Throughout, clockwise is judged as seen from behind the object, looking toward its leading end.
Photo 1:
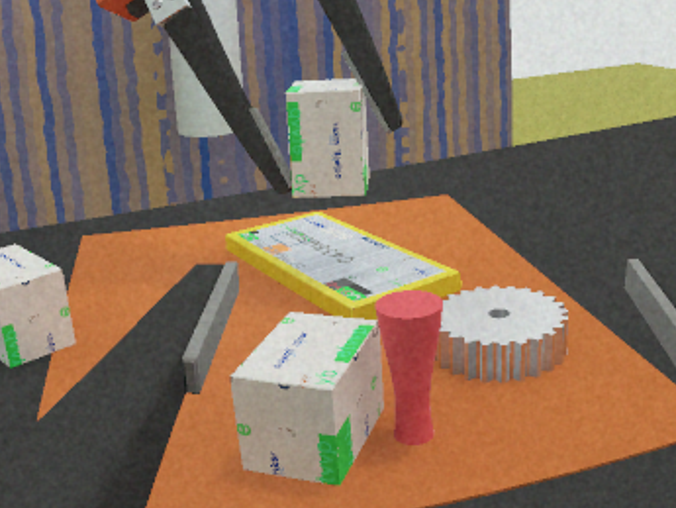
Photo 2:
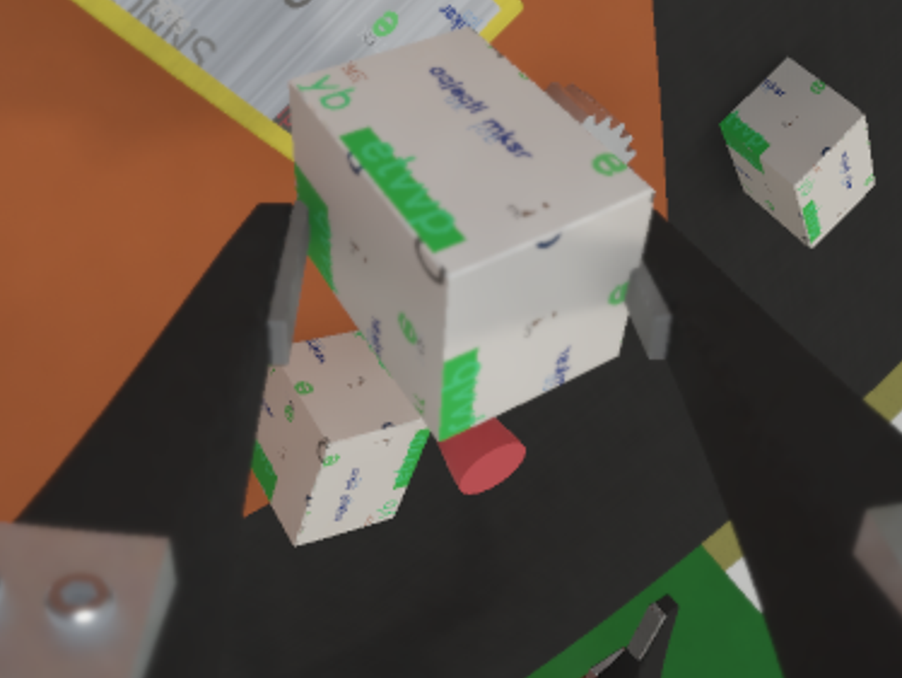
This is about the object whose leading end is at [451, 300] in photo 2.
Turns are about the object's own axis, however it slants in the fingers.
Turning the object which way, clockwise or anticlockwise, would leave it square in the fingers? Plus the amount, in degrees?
28° clockwise
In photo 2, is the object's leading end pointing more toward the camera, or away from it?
away
